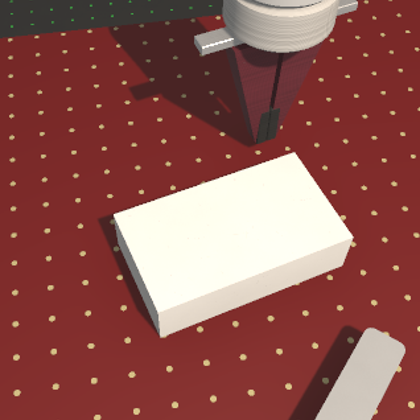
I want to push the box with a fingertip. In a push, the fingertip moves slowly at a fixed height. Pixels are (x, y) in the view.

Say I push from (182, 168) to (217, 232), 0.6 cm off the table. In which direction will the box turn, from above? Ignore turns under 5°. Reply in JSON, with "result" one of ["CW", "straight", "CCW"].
{"result": "straight"}
